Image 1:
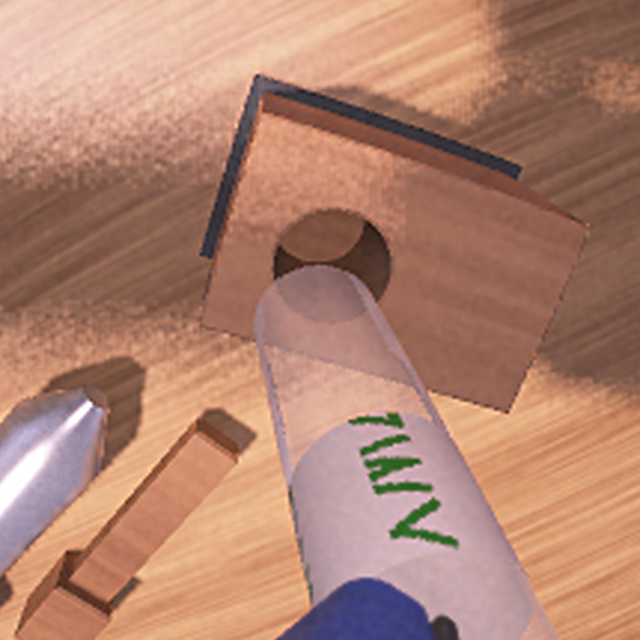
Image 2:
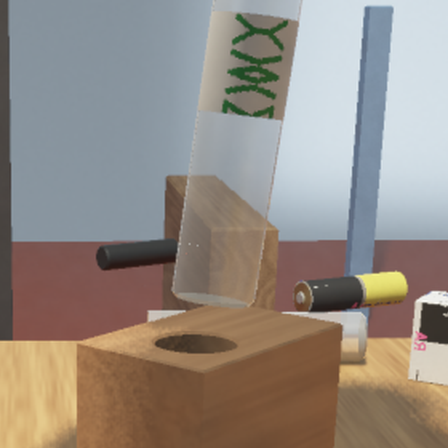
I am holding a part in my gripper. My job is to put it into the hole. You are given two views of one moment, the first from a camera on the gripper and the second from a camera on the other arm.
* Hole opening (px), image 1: (332,269)
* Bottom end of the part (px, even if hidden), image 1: (314,321)
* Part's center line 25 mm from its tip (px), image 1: (349,413)
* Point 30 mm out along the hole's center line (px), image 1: (353,342)
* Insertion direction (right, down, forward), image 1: [-0.04, -0.42, 0.91]
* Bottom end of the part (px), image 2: (212,300)
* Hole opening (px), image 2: (195,341)
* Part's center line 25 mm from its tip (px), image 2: (229,184)
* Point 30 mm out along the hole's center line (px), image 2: (200,207)
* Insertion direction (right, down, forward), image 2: [0.00, 0.95, 0.32]
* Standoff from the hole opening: 11 mm
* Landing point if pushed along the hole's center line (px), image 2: (210,347)
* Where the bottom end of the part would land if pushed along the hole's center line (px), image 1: (310,297)
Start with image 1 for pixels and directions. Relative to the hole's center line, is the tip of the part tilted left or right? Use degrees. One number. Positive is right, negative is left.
-5
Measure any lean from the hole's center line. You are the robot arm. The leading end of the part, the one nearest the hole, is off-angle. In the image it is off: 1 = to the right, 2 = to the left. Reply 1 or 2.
2
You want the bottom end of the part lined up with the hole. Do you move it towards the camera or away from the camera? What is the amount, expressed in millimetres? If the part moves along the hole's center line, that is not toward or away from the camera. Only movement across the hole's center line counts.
4 mm towards
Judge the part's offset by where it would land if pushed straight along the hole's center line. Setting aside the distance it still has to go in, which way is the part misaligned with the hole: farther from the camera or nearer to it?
Farther
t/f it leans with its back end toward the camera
false
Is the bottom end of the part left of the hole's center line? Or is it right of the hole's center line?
Left
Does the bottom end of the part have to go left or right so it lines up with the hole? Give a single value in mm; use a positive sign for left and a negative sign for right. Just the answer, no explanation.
-4
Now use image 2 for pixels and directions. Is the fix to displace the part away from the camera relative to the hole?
Yes
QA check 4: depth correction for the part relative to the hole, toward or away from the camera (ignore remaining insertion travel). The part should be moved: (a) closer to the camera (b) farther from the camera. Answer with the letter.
b
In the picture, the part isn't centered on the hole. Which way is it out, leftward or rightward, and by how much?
Rightward, 3 mm
